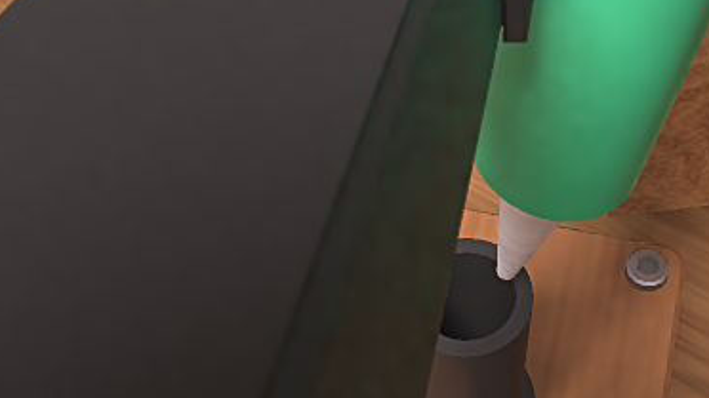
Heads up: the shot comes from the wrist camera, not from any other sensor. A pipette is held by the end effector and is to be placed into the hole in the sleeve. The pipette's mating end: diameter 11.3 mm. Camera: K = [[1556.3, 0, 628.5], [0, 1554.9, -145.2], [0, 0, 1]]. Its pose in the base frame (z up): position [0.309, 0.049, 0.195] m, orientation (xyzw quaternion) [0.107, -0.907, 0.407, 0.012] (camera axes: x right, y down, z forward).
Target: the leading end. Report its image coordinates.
(506, 271)
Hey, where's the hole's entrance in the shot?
(466, 295)
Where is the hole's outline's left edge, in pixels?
(416, 292)
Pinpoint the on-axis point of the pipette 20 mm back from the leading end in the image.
(544, 174)
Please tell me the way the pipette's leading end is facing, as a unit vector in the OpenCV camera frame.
[-0.26, 0.71, 0.66]
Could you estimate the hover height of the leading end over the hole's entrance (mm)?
3
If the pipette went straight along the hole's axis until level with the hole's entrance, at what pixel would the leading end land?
(504, 284)
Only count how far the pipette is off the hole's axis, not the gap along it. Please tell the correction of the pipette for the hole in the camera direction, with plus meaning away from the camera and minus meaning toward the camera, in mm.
-2 mm
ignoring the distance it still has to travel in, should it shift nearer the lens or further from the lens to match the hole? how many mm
nearer the lens, 2 mm
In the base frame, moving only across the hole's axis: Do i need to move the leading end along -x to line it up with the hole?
No
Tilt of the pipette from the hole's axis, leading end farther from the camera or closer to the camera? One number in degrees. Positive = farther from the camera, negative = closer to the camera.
0
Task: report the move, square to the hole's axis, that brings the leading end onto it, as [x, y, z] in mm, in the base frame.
[4.0, 2.6, 0.0]
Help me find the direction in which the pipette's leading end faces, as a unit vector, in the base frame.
[0.16, 0.02, -0.99]
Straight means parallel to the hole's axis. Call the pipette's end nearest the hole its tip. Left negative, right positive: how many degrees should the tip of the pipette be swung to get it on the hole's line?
9°
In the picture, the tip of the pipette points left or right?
left
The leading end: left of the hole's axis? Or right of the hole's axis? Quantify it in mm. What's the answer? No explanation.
4 mm right
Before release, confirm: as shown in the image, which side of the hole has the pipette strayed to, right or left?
Right
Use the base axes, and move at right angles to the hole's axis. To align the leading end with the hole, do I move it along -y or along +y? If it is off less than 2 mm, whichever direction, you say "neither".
+y
